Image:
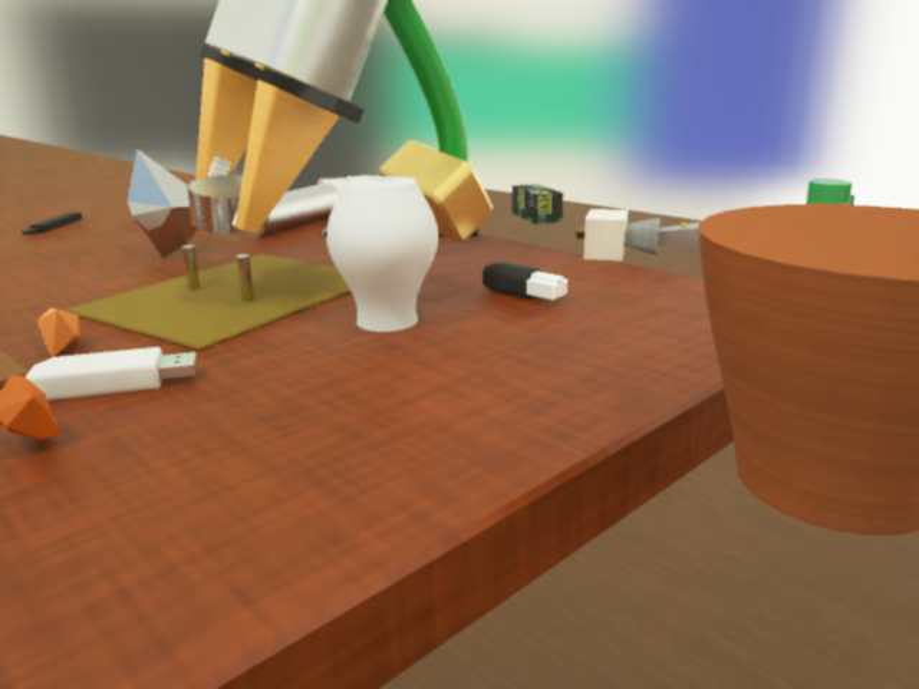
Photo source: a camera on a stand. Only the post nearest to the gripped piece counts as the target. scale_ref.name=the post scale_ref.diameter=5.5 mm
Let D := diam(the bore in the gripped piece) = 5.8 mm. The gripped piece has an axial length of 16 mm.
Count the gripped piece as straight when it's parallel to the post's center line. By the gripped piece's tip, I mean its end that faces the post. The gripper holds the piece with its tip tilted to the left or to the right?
The tip is tilted to the left.
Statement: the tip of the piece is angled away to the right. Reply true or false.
false
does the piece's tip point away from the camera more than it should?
yes
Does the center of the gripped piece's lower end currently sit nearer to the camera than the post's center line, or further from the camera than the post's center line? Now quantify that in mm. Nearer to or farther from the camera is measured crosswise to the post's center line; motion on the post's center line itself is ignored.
Hard to tell from this view: somewhere between 4 mm nearer and 8 mm further. A closer look or another angle would help.
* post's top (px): (242, 255)
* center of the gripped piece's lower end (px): (230, 220)
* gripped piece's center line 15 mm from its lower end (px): (228, 188)
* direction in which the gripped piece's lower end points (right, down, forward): [-0.08, 0.87, 0.49]
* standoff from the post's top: 16 mm
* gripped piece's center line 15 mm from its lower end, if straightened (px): (226, 187)
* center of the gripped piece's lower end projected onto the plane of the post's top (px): (235, 253)
